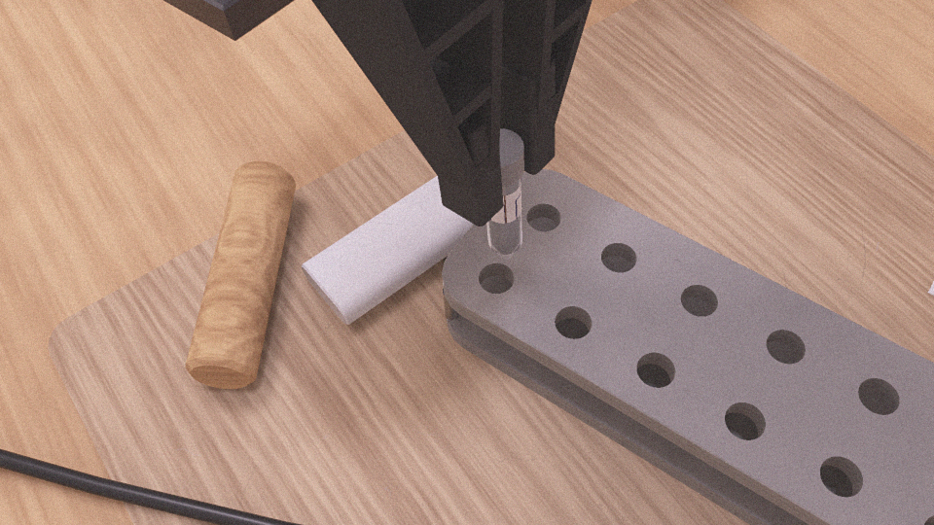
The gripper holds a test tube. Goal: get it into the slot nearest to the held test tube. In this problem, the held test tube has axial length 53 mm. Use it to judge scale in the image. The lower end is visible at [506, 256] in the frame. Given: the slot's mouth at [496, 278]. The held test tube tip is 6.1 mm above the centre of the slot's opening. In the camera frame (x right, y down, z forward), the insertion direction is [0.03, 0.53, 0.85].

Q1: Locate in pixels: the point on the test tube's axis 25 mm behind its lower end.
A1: [503, 210]
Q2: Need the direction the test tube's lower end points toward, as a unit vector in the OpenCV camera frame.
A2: [0.07, 0.51, 0.86]
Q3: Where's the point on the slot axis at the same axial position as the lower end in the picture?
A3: [496, 268]
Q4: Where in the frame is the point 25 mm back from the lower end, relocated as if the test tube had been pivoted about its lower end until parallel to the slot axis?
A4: [507, 208]
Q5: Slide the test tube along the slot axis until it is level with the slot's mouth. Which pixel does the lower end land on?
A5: [506, 266]
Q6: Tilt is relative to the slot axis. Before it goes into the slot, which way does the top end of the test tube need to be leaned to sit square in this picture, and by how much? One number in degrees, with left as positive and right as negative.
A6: -2°
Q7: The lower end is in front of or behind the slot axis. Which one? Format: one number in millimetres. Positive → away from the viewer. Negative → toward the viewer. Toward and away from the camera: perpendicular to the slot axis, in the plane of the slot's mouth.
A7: 4.4
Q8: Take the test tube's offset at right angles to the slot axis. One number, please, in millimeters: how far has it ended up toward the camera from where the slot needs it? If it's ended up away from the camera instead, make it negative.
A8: -4.4 mm
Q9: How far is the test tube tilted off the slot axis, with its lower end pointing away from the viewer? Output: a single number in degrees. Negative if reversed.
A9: 1
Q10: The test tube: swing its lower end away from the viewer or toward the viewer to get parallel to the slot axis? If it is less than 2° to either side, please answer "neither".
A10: neither
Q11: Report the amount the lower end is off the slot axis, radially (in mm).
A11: 5.4
